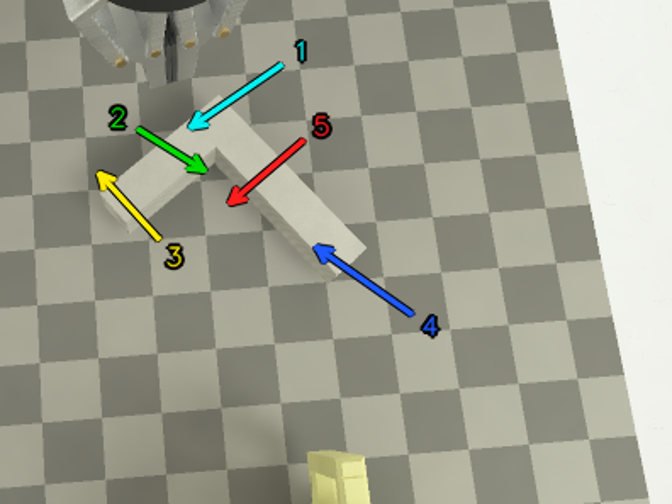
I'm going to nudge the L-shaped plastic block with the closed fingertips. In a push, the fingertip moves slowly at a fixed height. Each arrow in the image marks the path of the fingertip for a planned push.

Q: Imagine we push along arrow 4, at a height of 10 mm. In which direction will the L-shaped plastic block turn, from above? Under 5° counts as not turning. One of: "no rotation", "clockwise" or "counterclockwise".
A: no rotation
